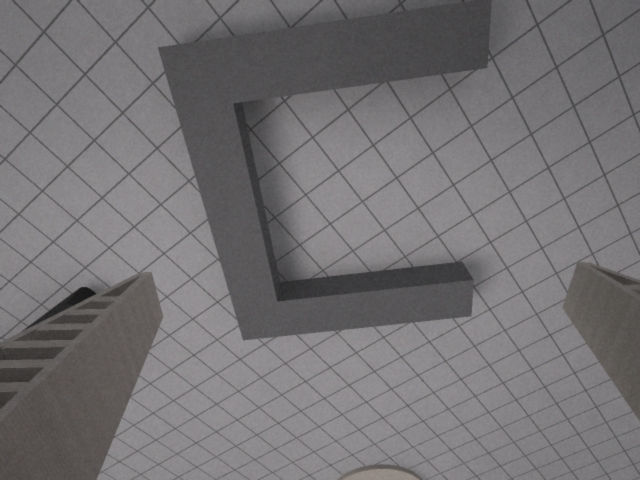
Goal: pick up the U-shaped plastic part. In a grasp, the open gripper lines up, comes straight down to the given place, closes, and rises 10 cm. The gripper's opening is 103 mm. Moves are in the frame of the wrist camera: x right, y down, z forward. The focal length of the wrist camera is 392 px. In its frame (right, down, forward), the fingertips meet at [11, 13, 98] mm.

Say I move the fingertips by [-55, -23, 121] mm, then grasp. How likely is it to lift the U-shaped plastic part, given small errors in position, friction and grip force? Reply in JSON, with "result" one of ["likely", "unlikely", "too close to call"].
{"result": "likely"}

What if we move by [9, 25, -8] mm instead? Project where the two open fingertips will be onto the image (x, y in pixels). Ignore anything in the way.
[183, 406] and [631, 397]

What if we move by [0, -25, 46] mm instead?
[209, 209] and [490, 202]
